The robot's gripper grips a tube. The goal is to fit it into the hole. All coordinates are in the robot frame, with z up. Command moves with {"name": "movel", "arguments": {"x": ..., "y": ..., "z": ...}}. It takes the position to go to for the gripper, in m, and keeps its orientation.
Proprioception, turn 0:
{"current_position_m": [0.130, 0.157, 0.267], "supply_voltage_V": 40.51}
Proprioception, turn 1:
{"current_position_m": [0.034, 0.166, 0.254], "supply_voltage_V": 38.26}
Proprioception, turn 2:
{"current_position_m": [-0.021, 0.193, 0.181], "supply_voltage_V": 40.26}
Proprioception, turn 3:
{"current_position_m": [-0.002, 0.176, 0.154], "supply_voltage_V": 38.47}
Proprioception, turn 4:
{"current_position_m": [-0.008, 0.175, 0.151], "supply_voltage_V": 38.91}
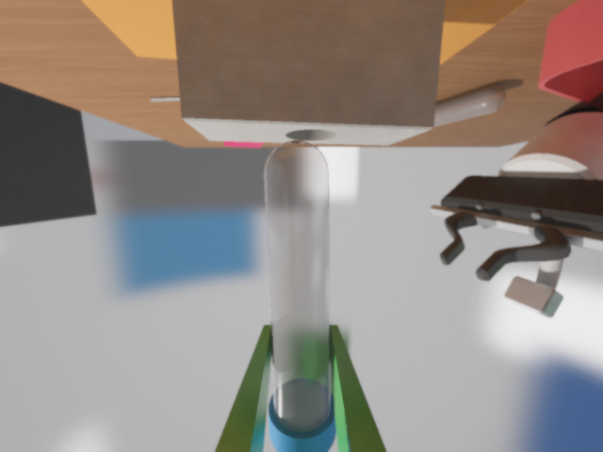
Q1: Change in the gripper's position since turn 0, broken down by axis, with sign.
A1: [-0.138, 0.018, -0.116]
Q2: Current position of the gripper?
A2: [-0.008, 0.175, 0.151]
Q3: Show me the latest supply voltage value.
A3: 38.91 V
